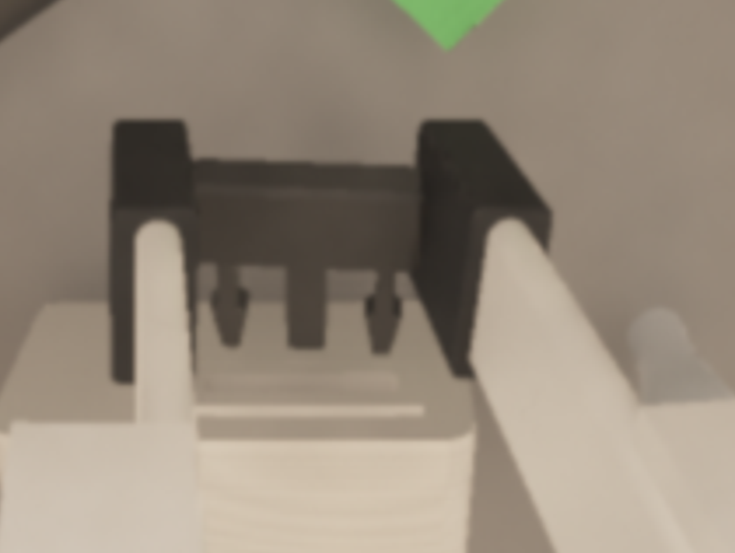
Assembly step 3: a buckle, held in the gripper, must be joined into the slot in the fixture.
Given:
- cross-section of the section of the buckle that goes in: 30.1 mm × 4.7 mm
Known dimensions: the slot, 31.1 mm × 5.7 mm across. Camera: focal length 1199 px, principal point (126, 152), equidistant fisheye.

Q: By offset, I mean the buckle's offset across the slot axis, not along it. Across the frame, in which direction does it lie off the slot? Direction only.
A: right

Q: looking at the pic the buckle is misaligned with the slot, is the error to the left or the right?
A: to the right

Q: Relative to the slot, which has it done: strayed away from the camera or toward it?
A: away

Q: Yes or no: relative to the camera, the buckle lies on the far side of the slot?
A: Yes

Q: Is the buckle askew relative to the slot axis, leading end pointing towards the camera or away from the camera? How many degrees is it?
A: away, 18°

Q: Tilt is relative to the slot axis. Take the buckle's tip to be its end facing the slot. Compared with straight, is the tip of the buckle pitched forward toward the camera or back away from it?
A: The tip is pitched back away from the camera.

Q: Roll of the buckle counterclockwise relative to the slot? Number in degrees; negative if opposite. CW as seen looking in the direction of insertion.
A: -3

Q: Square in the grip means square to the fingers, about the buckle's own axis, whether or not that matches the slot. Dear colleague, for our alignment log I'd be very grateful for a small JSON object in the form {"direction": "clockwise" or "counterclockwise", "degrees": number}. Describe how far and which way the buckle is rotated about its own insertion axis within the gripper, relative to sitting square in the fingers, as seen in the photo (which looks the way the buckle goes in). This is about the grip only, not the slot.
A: {"direction": "clockwise", "degrees": 11}

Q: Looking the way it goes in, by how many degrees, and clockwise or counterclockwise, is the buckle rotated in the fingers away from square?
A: It's rotated 11° clockwise away from square.

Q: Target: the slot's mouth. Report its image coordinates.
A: (301, 383)

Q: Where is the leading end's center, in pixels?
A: (306, 340)

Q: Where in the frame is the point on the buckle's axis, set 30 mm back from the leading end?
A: (305, 202)

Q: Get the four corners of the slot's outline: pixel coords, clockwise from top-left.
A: (208, 373), (396, 373), (397, 392), (204, 392)

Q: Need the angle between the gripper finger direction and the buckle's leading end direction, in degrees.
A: 73°

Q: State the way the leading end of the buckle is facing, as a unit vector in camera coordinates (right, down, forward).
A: [0.11, 0.77, 0.63]

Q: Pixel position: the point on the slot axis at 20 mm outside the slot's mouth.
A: (298, 274)

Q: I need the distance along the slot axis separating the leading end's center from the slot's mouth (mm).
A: 6.9 mm

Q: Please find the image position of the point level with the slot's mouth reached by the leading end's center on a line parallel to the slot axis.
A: (307, 376)
